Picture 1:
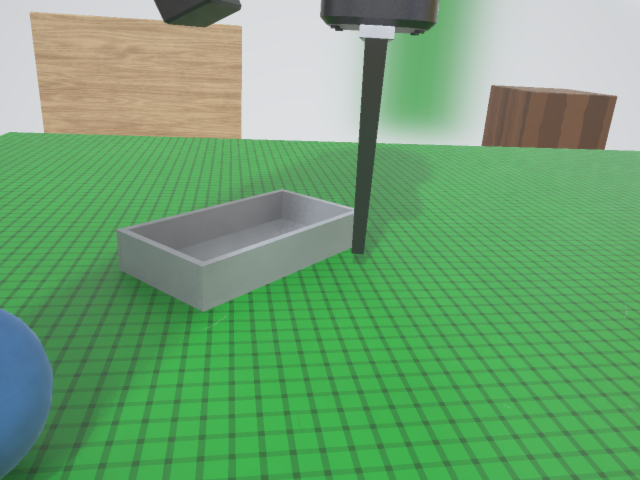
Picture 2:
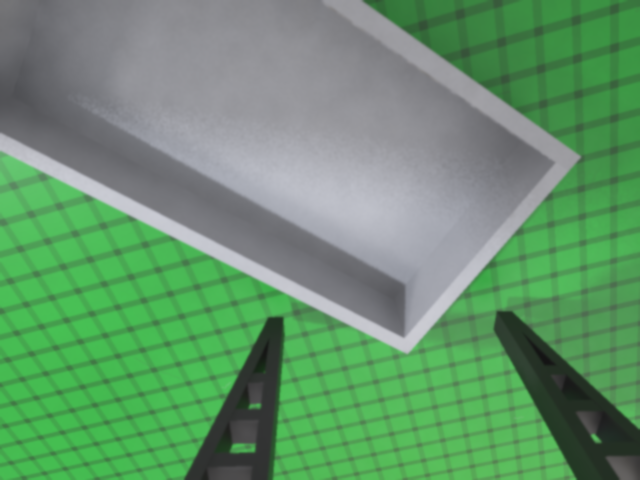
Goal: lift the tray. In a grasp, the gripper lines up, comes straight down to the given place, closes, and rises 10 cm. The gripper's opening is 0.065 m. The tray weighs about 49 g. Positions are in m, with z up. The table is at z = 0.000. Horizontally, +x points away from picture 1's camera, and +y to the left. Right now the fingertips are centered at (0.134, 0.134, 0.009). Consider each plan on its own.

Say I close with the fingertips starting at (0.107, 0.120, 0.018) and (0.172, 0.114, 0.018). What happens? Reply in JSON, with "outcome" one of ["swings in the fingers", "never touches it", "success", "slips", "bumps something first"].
{"outcome": "never touches it"}

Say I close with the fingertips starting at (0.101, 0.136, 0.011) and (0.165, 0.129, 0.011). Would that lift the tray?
No.

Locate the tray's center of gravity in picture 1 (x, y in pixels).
(250, 243)

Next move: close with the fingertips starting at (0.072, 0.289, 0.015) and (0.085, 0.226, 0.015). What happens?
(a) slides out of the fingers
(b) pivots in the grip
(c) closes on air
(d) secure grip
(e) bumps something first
d

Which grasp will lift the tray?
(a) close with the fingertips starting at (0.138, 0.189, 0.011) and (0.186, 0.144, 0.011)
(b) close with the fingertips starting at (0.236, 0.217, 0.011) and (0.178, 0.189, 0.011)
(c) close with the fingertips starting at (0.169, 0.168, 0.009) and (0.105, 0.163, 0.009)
(a)

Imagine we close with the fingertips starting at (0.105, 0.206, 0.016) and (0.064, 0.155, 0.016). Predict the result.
It's held firmly, and lifts cleanly.

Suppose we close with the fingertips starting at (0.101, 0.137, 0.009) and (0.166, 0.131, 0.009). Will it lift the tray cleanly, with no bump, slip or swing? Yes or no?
No

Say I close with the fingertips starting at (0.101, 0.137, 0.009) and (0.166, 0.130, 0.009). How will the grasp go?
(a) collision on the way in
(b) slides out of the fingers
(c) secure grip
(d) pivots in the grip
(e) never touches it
b

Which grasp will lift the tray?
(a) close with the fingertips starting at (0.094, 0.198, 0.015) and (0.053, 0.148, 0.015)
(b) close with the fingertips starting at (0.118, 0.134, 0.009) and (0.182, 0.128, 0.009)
(a)
